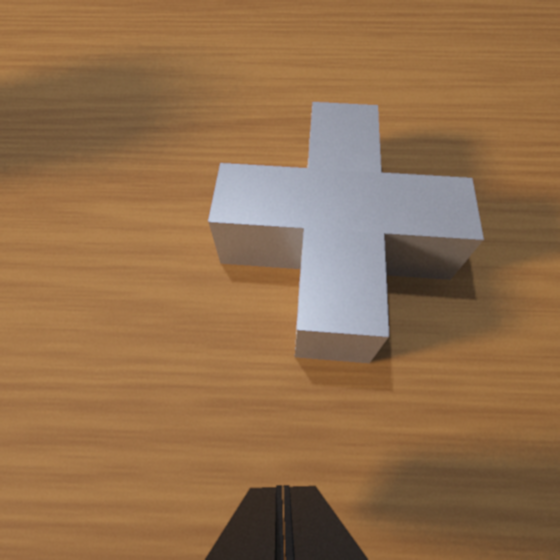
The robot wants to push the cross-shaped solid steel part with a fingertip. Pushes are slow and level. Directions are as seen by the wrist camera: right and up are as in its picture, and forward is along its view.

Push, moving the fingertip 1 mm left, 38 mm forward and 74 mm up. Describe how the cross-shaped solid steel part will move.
It slides, and turns clockwise by about 25° (seen from above).

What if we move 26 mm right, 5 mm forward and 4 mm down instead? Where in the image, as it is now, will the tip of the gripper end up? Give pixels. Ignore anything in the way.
(389, 518)

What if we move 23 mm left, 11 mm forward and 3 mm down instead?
(193, 499)
